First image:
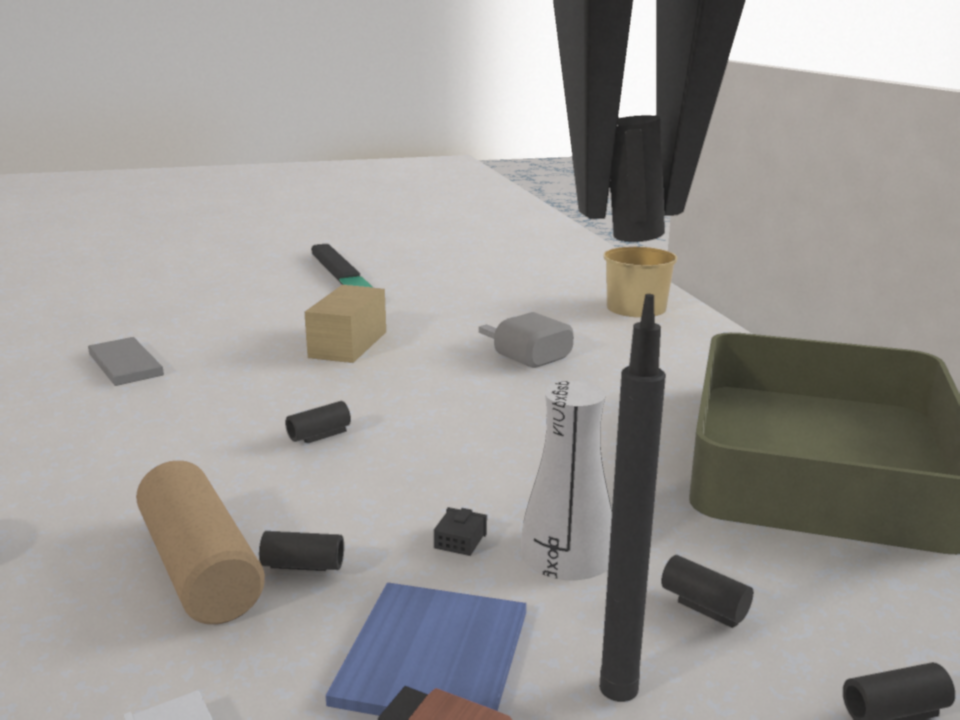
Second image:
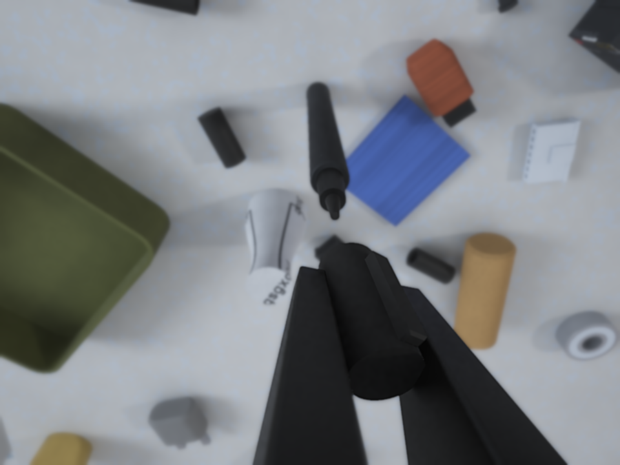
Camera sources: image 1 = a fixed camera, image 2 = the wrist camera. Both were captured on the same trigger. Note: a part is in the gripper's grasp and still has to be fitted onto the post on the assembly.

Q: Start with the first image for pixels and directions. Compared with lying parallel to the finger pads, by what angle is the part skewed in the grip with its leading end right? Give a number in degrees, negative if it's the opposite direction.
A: 8
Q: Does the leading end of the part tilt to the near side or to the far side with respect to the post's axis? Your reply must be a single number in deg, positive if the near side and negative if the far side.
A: -3
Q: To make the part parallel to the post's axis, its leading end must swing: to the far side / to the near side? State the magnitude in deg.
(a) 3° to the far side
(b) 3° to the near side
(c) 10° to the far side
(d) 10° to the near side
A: b
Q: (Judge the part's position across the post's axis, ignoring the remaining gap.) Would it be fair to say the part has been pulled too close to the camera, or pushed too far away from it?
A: pushed
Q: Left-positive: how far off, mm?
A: 3.7 mm
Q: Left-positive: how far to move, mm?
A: -3.7 mm
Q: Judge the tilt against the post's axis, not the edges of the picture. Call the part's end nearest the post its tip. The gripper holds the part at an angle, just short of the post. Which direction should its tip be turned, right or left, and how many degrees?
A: Left, 7 degrees
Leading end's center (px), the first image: (639, 234)
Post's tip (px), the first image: (649, 295)
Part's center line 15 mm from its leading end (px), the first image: (635, 175)
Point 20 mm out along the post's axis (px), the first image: (655, 216)
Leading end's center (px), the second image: (347, 266)
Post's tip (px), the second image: (335, 216)
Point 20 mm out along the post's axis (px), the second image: (341, 265)
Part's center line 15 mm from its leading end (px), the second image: (364, 315)
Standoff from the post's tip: 14.8 mm
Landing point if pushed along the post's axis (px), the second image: (341, 230)
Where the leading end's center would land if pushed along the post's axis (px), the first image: (635, 291)
